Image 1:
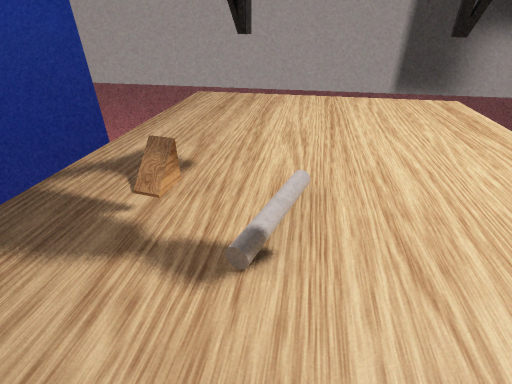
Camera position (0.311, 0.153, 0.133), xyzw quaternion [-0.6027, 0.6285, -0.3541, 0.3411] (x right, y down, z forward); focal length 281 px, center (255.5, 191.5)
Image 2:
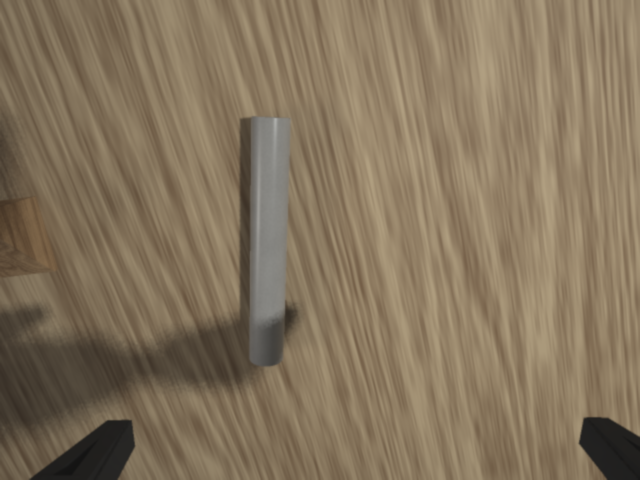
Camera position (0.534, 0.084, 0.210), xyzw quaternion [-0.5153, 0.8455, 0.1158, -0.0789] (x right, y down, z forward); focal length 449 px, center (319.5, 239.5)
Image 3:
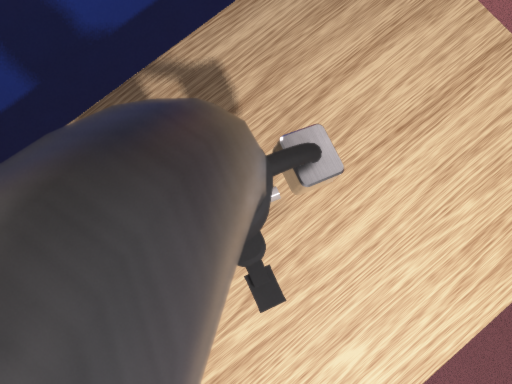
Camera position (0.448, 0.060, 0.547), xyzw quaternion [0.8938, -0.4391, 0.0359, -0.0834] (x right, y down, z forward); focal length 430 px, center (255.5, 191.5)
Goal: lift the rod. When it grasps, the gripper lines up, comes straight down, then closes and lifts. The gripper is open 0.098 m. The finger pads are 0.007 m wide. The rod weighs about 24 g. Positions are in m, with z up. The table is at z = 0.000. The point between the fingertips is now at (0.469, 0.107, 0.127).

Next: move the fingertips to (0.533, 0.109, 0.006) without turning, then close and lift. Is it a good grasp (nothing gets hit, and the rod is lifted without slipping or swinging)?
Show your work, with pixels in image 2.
Open fingertips: (154, 137) and (375, 138)
Their height above the table: 0.006 m
Way in: clear.
The fingers overlap it by 0.011 m from their tips.
Width at the pads: 0.016 m
Once gripped, the pads press on it head-on.
Weight: about 24 g
Center of mass: (268, 246), 0.050 m horizontally from the middle of where it's gripped
The pads can hold that.
Answer: Yes.

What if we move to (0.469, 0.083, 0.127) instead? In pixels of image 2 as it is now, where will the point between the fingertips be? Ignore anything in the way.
(458, 390)

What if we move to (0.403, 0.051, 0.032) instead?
(513, 346)
